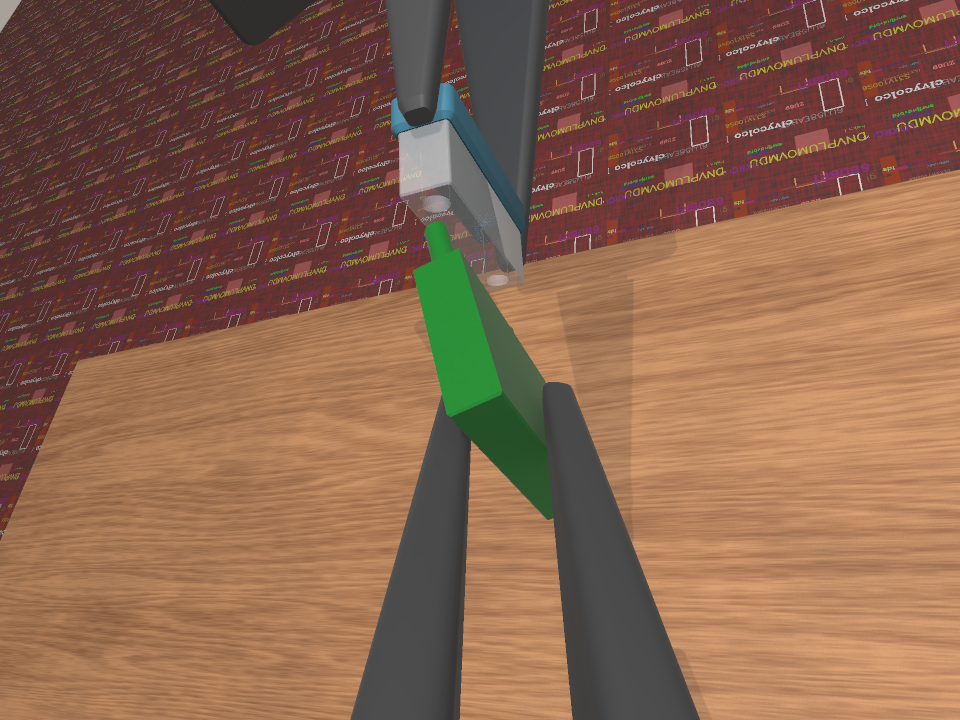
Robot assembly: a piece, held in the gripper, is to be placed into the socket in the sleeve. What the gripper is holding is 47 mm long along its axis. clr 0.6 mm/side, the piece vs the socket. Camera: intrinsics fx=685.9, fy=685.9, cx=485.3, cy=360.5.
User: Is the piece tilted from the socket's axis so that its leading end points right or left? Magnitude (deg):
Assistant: left, 10°
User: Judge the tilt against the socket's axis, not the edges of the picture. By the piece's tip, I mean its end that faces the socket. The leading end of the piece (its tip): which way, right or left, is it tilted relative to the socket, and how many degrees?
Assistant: Left, 10°
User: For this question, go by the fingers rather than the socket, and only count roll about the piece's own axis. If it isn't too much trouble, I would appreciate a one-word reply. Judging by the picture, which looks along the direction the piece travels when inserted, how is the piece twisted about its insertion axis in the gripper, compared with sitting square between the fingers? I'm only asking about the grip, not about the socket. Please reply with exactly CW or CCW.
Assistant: CCW
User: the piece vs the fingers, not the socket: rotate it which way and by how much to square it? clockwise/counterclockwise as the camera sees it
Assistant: clockwise, 23°
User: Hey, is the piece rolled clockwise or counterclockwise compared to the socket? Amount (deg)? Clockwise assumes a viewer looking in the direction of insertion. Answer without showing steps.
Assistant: 0°
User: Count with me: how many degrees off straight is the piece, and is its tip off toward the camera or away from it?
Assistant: 18 degrees, away from the camera.
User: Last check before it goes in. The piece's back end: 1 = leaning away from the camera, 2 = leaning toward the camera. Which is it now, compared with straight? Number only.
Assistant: 2
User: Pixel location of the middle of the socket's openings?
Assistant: (469, 246)
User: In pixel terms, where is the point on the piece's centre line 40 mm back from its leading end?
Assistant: (518, 433)
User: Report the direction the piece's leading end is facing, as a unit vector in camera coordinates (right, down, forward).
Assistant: [-0.22, -0.76, 0.61]
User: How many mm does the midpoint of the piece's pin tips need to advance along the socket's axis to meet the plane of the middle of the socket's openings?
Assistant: 9.6 mm
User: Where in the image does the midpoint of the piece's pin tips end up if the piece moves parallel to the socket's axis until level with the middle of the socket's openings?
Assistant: (470, 246)
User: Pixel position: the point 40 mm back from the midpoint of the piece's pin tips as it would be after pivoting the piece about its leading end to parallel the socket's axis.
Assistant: (482, 462)
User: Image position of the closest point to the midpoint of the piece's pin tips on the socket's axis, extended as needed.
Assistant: (472, 284)
